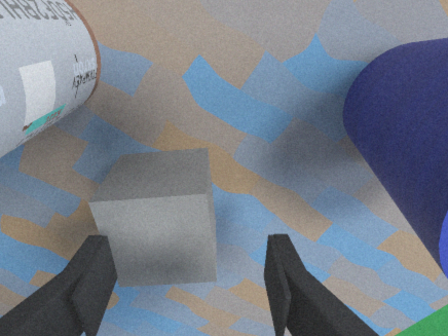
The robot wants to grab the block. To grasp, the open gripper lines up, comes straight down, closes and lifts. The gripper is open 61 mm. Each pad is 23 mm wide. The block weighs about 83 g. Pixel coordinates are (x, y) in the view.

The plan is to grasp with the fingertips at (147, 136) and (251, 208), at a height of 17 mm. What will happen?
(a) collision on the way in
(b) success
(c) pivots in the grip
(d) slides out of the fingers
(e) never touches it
d
